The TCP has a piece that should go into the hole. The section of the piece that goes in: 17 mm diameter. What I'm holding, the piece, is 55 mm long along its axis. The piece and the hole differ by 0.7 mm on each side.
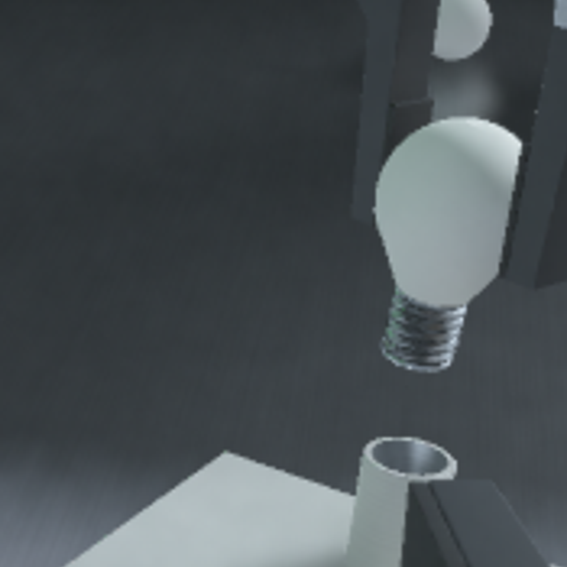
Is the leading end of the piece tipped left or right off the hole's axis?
Left

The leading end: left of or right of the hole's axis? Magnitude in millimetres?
Left, 2.9 mm

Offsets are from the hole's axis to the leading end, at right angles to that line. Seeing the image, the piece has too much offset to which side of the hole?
The left

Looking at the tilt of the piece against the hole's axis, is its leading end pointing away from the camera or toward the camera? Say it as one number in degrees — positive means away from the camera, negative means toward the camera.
5

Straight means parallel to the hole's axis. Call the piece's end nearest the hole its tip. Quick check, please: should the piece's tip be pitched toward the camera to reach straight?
Yes

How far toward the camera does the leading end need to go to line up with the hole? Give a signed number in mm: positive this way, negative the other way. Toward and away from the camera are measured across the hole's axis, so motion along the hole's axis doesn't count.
2.3
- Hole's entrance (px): [409, 457]
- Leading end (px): [415, 354]
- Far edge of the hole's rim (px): [412, 440]
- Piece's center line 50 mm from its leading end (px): [472, 147]
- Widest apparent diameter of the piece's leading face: 67 px
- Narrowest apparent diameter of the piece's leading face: 30 px
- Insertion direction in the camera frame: [-0.07, 0.89, 0.46]
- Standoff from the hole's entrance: 25.0 mm
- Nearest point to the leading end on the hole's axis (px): [427, 360]
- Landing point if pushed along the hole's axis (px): [398, 450]
